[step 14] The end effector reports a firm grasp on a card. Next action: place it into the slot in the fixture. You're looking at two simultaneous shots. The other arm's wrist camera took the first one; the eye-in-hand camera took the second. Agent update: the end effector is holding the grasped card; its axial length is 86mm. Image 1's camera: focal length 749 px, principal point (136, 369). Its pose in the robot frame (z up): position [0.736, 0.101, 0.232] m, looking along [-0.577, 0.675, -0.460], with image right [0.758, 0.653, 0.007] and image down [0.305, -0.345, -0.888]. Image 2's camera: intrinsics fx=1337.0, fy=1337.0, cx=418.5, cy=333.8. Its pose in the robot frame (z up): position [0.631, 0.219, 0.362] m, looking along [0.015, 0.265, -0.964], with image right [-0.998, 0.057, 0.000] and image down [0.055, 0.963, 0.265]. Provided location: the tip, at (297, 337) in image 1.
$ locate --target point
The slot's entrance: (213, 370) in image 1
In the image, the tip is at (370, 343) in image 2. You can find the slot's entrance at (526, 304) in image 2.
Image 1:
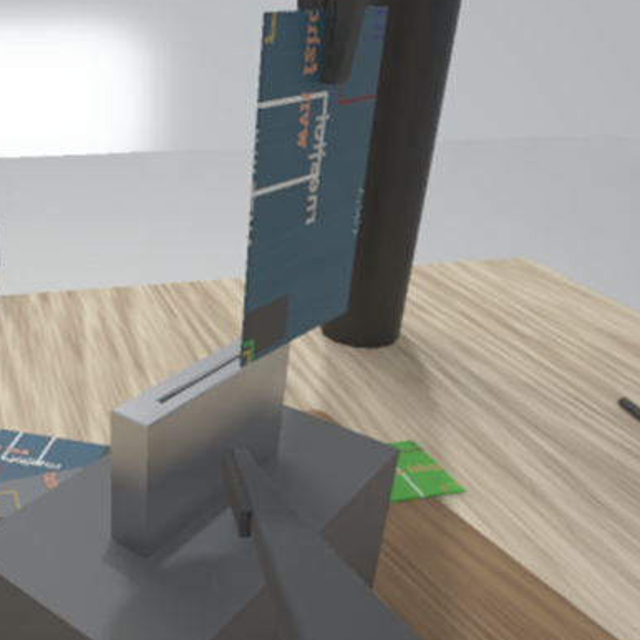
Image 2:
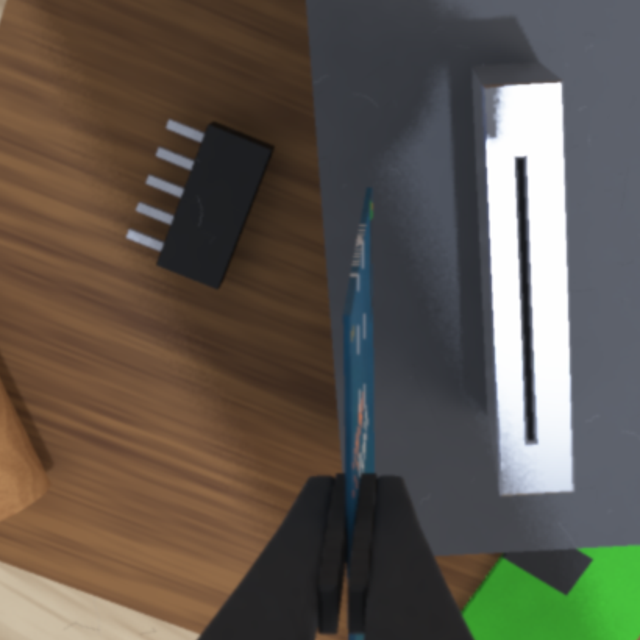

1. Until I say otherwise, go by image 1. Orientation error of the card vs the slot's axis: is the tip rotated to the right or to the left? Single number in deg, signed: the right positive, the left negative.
1
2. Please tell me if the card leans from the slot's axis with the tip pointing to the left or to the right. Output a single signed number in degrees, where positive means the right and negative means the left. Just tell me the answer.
1
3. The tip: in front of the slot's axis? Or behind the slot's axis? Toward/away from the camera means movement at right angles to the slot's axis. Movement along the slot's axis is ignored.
In front
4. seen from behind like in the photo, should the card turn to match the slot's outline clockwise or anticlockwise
anticlockwise
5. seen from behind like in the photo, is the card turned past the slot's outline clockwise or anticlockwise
clockwise
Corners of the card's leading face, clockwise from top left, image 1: (242, 366), (341, 312), (344, 313), (245, 367)
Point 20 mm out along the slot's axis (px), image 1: (216, 313)
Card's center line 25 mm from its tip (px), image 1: (305, 255)
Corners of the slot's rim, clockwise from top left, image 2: (517, 164), (524, 163), (534, 437), (527, 437)
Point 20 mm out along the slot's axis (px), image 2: (535, 332)
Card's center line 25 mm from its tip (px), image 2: (366, 386)
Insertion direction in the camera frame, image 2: [0.00, -0.27, 0.96]
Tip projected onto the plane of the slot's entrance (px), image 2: (374, 313)
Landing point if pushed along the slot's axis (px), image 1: (289, 398)
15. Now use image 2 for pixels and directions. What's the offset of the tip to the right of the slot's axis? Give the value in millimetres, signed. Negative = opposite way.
-28.3
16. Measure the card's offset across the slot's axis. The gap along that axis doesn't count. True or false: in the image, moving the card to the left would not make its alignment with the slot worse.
False
